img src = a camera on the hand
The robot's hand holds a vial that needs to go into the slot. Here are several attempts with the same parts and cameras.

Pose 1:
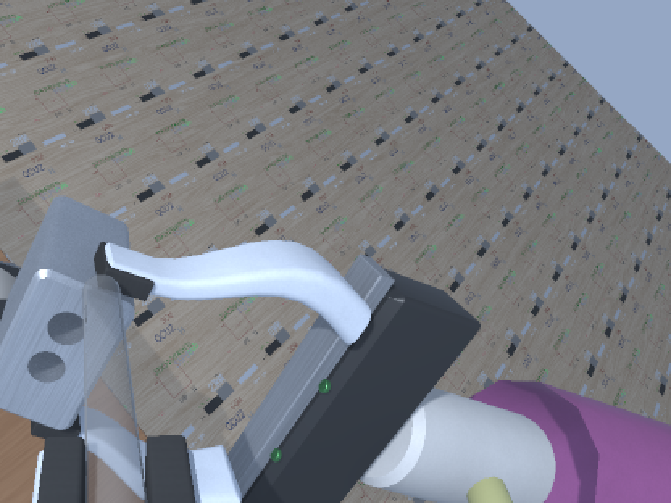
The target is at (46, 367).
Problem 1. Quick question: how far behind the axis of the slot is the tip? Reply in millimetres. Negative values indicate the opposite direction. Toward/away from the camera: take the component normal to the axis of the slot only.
-30
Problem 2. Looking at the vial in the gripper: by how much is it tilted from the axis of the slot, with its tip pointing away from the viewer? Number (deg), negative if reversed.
0

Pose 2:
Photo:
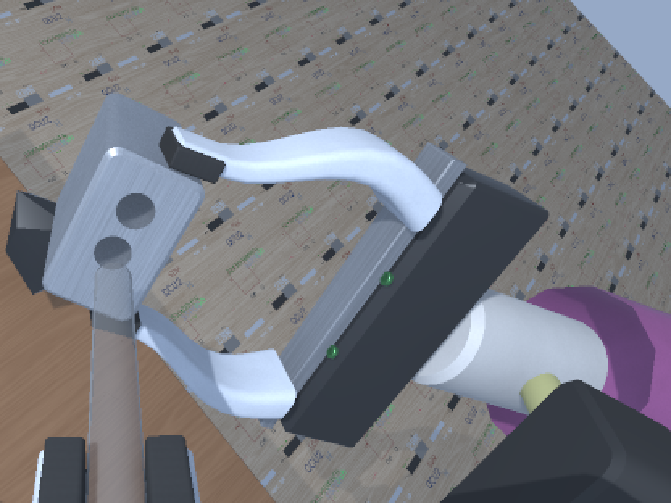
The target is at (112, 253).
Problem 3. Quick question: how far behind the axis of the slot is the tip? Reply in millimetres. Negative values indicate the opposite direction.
0
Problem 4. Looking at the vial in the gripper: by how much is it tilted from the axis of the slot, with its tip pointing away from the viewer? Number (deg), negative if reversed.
0

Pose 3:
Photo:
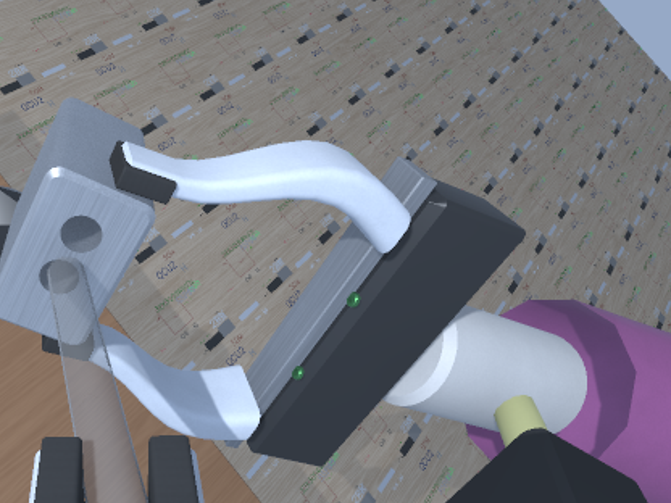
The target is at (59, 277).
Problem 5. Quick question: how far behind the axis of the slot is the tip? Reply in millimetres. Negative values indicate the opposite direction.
-4
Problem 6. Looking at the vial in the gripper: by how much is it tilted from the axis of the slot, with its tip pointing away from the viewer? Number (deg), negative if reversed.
1

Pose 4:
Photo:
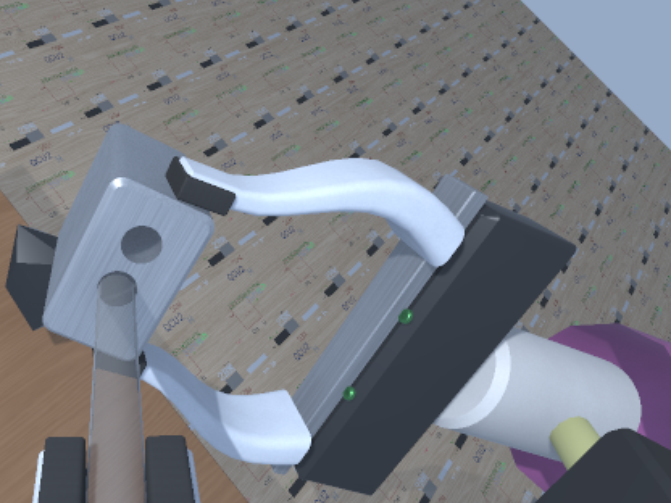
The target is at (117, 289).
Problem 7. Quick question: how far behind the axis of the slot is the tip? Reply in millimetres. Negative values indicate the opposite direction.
0
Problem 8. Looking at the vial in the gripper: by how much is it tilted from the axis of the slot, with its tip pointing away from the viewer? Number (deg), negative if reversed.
0

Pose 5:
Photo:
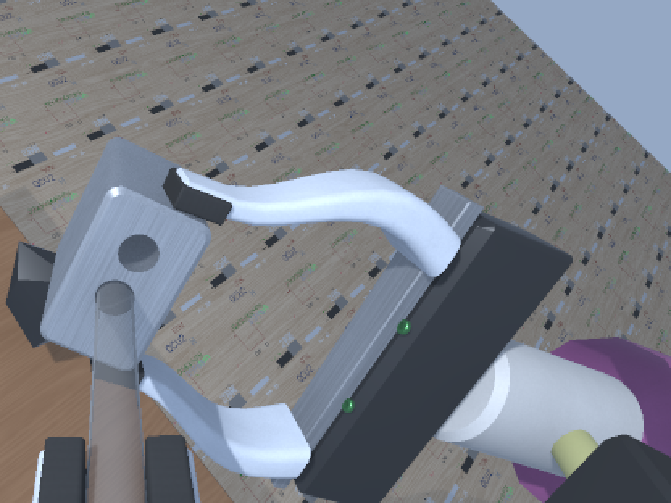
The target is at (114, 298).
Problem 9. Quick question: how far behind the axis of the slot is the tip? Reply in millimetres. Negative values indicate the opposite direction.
0
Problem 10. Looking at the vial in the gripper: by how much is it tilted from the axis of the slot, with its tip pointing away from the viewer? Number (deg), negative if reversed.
0
